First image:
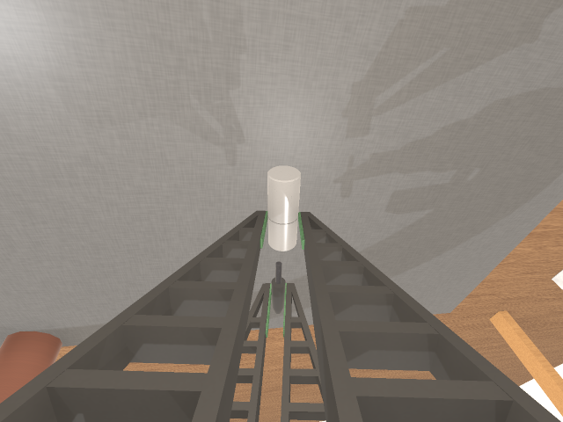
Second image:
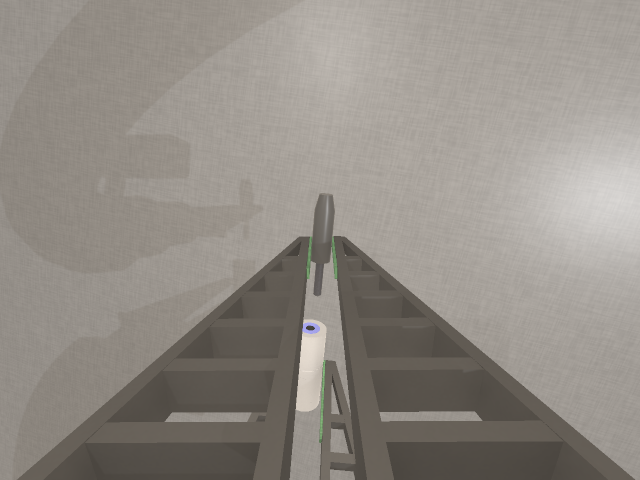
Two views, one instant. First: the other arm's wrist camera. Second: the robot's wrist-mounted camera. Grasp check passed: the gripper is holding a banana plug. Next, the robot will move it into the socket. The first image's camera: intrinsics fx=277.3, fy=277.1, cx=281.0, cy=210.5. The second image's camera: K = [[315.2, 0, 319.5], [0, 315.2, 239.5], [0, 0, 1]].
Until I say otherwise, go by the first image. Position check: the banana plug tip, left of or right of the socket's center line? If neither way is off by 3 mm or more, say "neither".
neither
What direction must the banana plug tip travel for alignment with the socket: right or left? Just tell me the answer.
right
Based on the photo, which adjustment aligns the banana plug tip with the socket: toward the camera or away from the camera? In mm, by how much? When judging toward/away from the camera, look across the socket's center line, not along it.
0 mm
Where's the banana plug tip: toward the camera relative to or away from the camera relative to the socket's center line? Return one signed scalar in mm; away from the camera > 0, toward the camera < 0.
0
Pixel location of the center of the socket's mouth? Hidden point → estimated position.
[282, 241]
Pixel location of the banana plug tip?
[278, 263]
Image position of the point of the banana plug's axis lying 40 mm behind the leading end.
[278, 302]
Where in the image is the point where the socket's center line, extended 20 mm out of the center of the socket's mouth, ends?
[281, 265]
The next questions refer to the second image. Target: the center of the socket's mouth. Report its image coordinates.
[310, 328]
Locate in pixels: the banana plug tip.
[317, 294]
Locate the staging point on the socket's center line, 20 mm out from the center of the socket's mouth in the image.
[313, 291]
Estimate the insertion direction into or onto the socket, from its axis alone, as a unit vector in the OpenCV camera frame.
[-0.08, 0.95, 0.29]
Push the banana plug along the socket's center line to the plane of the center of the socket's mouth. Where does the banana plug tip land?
[314, 328]
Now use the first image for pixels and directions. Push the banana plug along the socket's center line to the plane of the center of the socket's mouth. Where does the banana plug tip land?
[279, 240]
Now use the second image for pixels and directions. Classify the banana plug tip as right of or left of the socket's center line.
right
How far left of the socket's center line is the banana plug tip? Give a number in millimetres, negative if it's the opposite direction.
-2
